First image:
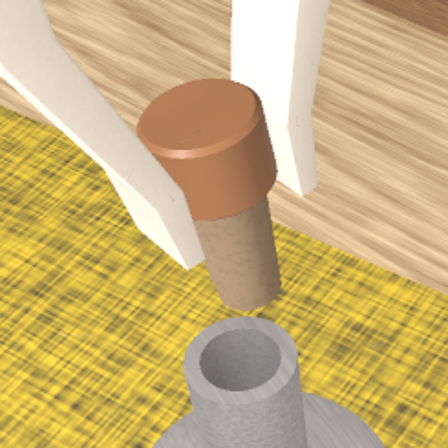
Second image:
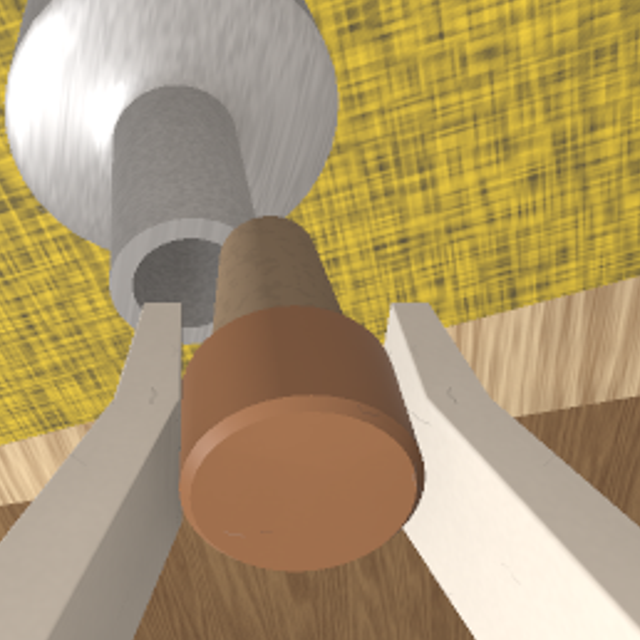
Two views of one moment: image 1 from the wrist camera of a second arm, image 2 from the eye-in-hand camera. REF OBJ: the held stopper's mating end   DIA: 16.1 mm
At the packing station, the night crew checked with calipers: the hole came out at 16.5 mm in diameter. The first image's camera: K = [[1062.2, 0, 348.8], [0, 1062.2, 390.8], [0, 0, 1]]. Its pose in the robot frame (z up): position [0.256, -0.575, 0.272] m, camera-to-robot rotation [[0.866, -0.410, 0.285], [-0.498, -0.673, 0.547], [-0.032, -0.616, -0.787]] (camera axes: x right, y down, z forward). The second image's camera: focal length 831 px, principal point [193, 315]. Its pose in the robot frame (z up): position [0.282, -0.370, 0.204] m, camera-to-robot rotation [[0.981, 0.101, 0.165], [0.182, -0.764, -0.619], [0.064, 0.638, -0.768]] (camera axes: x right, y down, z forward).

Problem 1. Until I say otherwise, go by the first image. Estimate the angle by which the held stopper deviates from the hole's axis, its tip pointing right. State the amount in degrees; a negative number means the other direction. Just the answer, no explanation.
5.9
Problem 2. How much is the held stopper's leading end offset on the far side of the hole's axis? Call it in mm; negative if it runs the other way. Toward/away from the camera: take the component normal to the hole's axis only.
12.9
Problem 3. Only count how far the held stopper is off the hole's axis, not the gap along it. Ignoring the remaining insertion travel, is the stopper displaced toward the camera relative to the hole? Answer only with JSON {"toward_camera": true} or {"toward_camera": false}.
{"toward_camera": false}
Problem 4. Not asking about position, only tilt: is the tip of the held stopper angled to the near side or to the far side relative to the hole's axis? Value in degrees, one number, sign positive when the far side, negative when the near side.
-3.0
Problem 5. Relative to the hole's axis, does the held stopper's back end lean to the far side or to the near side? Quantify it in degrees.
3.0° to the far side
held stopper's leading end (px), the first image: [250, 287]
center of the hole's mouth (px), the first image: [240, 359]
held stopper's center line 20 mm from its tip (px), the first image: [228, 213]
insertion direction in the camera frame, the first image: [0.03, 0.62, 0.79]
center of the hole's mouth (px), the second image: [188, 285]
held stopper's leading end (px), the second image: [267, 259]
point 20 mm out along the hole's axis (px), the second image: [198, 380]
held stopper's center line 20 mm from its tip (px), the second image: [280, 347]
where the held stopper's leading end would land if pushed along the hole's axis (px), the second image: [261, 231]
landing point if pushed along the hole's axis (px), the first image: [253, 309]
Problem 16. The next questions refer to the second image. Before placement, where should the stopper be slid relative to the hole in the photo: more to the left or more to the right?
It should be slid more to the left.
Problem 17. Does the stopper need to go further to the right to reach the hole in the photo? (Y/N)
N
